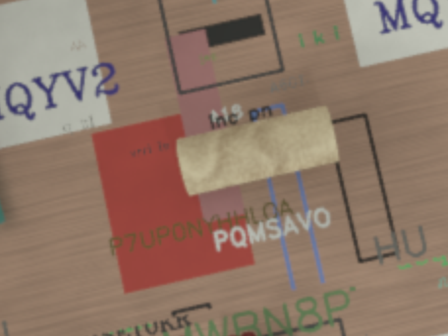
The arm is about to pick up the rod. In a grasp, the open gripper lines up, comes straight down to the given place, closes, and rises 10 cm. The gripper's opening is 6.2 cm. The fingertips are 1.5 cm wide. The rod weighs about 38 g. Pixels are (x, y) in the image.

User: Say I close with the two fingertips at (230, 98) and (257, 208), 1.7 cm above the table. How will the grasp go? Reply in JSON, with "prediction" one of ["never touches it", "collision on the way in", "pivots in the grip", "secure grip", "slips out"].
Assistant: {"prediction": "secure grip"}
